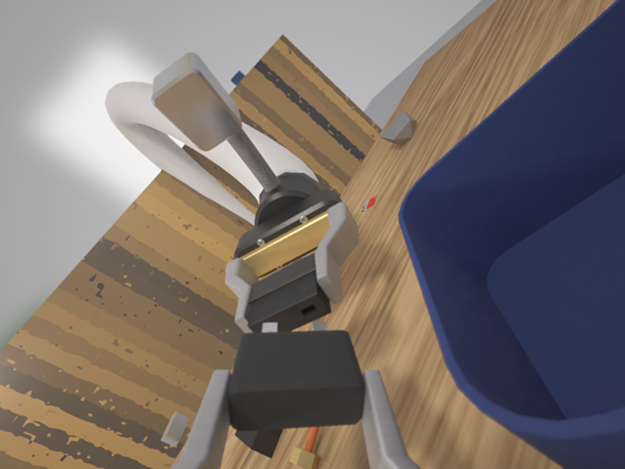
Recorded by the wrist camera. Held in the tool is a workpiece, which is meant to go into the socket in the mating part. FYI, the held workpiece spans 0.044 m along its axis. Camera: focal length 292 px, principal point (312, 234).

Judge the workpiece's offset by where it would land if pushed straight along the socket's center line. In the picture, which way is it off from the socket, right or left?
right
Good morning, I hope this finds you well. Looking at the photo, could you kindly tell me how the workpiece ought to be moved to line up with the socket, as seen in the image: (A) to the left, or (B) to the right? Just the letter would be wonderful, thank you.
A
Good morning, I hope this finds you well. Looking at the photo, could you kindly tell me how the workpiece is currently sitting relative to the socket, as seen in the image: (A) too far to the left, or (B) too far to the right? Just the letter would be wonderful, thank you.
B
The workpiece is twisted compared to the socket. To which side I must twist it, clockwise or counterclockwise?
Counterclockwise
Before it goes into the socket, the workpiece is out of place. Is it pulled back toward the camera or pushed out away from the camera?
Pulled back
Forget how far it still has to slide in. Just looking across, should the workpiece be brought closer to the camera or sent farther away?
farther away
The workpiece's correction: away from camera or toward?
Away from the camera.
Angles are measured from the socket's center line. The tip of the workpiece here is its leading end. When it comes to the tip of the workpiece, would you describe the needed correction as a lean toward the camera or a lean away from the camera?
Toward
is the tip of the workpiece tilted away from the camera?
yes
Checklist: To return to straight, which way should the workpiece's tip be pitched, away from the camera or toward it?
The tip should be pitched 10° toward the camera.
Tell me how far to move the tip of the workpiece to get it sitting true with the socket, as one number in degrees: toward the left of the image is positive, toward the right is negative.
-2°
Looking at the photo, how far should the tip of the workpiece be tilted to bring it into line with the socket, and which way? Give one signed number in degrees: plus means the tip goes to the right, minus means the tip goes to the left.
2°
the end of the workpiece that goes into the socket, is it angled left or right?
left
